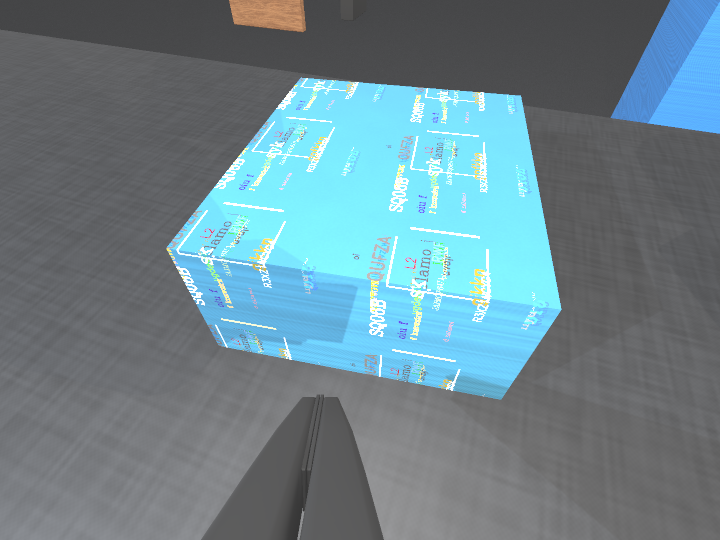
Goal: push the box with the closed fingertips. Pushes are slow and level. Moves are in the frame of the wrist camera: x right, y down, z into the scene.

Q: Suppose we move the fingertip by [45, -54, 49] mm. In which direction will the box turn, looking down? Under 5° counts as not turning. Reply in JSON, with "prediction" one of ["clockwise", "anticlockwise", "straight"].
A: {"prediction": "anticlockwise"}
